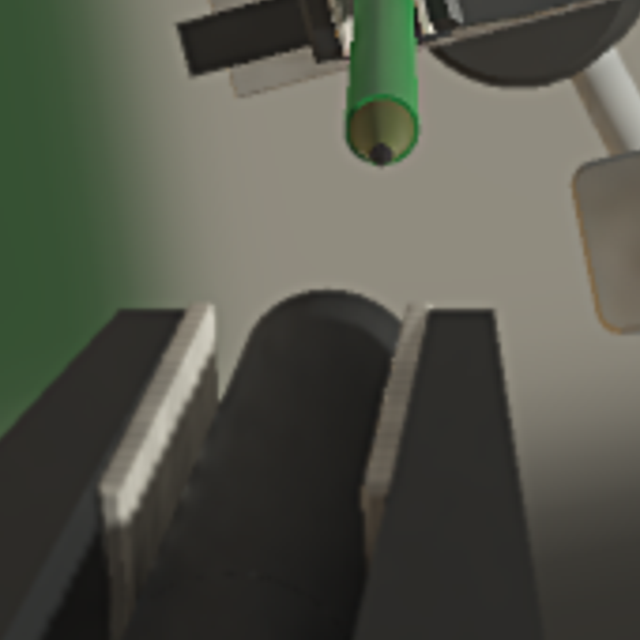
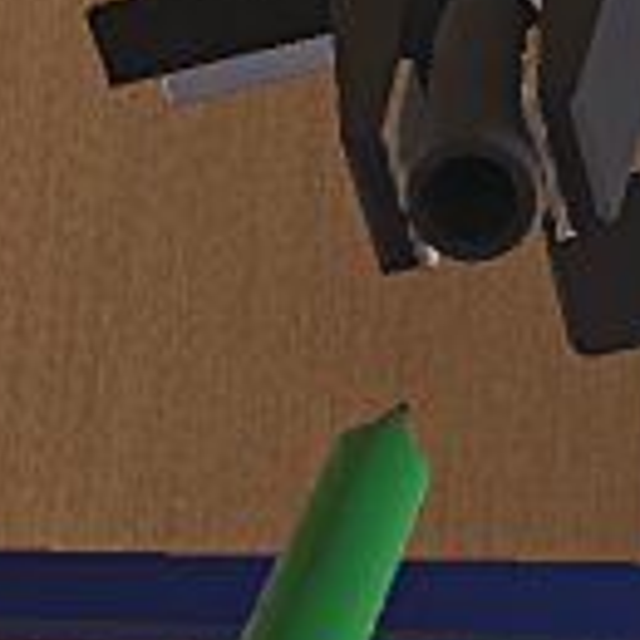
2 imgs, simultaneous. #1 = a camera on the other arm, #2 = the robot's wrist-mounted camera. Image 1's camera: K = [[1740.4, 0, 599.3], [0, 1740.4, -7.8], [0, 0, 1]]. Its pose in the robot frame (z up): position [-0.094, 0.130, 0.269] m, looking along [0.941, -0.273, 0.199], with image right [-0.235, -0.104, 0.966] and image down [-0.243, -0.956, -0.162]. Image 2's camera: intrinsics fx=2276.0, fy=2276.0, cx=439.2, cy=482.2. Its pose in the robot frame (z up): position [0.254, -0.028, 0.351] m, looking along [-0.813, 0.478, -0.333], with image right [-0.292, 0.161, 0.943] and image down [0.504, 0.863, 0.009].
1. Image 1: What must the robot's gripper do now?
Tilt the grasped component's back end 6° right and 4° to the near side, pivoting on its leading end. Shift the grasped component 1.4 mm right and 3.9 mm to the near side. Then push it straight in.
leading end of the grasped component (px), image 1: (381, 163)
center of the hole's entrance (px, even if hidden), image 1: (331, 371)
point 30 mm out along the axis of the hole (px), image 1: (377, 221)
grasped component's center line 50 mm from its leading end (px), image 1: (383, 41)
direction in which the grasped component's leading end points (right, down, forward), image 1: [0.12, 0.24, -0.96]
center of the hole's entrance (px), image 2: (471, 202)
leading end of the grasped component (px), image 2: (404, 407)
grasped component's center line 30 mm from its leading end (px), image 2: (328, 585)
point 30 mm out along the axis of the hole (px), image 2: (456, 320)
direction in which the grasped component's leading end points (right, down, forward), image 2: [0.18, -0.49, 0.86]
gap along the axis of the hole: 53.4 mm
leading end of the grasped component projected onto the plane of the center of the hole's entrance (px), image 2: (440, 180)
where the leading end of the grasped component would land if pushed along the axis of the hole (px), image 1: (301, 407)
